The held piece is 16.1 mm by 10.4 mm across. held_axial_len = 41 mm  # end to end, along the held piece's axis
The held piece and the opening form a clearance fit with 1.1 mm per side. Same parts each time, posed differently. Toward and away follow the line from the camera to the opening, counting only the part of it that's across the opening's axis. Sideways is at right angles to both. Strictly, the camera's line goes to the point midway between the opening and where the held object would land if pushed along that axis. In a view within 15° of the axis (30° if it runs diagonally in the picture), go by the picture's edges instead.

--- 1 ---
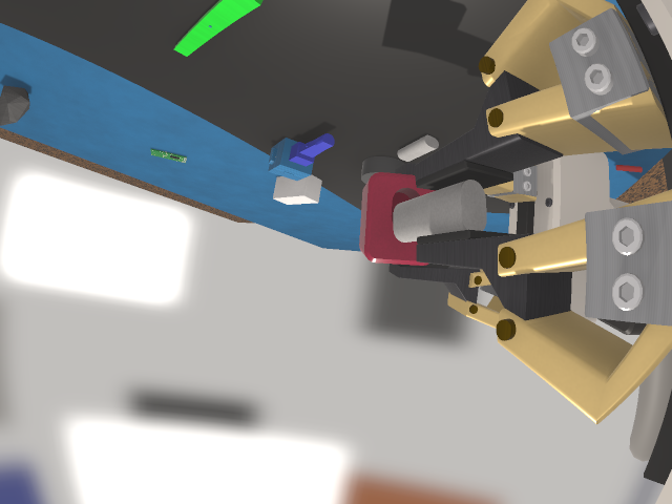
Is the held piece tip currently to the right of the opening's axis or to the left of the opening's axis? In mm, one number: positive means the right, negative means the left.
-1.6
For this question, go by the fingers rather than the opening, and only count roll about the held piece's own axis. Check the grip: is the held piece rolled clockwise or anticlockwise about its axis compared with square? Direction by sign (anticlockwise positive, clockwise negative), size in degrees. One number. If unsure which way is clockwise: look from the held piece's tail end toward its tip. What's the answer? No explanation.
0
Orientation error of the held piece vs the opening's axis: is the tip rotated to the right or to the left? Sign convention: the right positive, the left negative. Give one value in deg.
-19
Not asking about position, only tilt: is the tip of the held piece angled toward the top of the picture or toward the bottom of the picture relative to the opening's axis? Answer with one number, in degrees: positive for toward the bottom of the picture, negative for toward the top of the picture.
7
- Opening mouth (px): [406, 209]
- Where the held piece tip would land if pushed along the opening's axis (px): [402, 222]
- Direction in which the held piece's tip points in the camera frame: [-0.31, 0.03, 0.95]

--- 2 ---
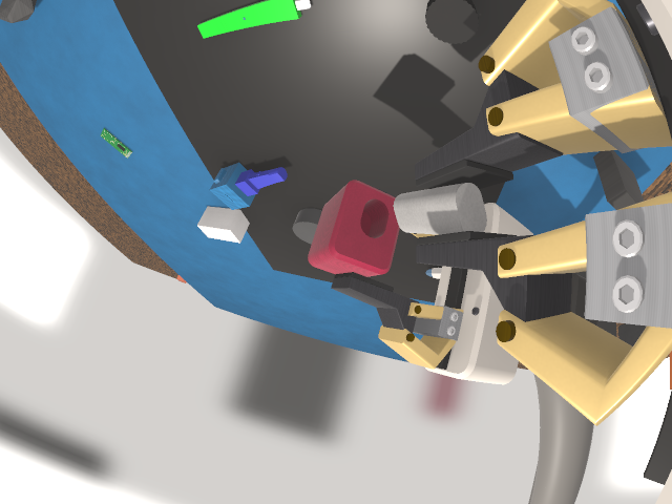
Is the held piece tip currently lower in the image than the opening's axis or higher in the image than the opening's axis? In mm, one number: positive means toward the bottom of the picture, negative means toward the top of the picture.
4.1
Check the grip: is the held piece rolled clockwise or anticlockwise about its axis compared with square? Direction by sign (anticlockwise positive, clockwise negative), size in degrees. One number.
21
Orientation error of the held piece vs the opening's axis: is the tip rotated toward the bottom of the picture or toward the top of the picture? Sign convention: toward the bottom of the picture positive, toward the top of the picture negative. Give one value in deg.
-10
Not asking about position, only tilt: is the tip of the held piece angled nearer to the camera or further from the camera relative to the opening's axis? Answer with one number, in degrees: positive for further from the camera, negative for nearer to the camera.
10
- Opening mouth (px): [375, 218]
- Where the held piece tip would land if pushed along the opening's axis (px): [386, 222]
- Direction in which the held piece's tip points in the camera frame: [-0.26, -0.09, 0.96]

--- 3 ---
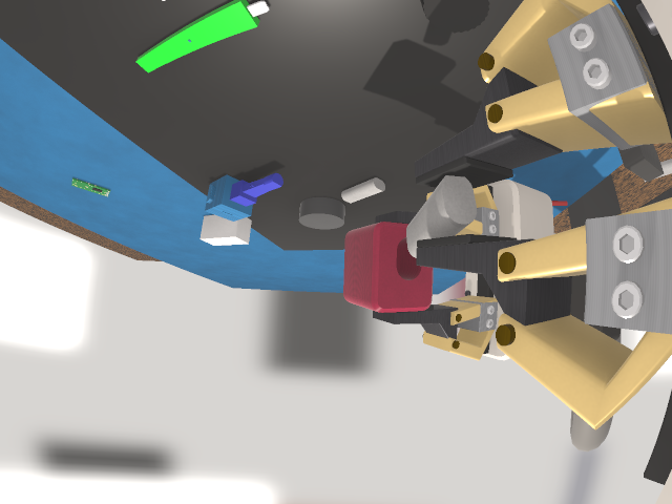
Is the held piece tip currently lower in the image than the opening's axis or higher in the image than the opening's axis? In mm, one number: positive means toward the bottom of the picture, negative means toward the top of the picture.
-7.5
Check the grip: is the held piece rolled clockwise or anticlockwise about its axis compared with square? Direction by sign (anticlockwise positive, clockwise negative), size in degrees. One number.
2
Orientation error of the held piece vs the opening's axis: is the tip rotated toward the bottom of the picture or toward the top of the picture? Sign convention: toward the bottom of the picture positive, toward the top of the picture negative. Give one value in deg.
14
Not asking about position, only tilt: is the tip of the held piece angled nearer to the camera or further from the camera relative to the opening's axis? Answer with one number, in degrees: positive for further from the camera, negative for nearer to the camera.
14
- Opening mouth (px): [409, 258]
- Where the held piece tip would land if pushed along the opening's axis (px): [409, 240]
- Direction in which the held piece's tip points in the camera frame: [-0.04, 0.26, 0.97]

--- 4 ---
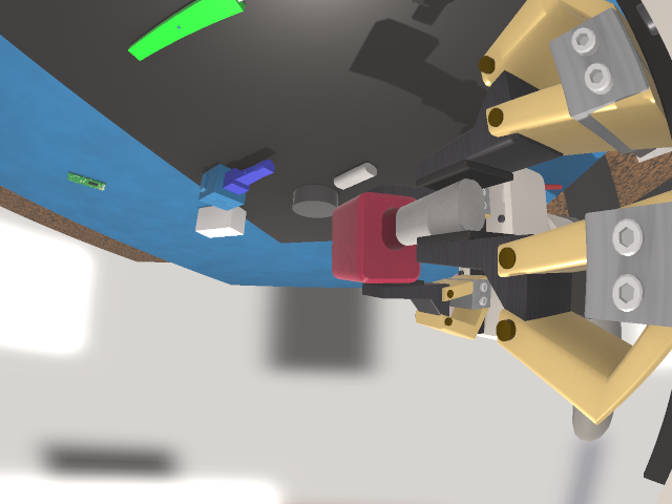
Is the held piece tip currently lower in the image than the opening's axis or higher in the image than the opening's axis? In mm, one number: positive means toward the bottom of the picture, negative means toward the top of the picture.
-0.2
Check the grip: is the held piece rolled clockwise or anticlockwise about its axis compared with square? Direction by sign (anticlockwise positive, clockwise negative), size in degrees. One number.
-2
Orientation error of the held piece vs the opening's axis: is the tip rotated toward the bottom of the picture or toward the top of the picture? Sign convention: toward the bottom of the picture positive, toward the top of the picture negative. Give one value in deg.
3
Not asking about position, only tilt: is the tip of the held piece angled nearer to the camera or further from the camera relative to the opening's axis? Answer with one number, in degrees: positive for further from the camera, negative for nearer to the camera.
3
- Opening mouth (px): [395, 228]
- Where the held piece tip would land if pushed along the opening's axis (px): [398, 227]
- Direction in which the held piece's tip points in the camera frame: [-0.26, 0.07, 0.96]

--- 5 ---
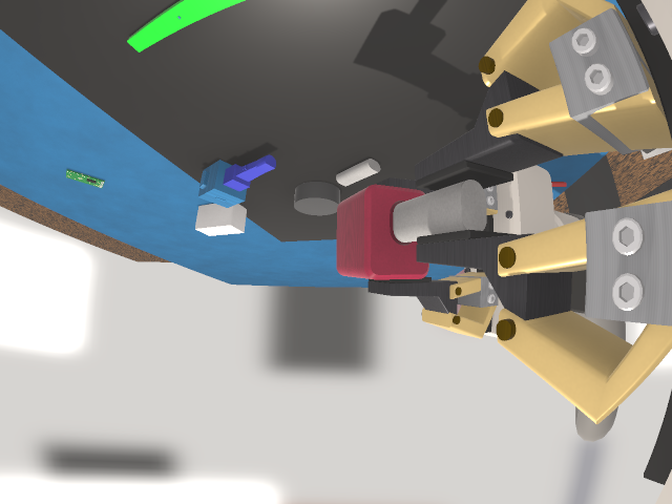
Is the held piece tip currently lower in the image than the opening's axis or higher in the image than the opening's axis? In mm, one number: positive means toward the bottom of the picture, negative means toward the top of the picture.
0.0
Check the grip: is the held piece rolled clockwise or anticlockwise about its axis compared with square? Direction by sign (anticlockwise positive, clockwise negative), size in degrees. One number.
0
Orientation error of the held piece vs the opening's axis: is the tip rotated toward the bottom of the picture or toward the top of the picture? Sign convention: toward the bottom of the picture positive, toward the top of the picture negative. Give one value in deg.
0
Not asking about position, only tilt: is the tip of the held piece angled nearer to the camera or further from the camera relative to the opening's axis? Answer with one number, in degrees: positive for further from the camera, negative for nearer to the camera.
0
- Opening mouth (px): [403, 222]
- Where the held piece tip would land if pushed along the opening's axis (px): [403, 222]
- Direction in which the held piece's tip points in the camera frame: [-0.31, 0.03, 0.95]
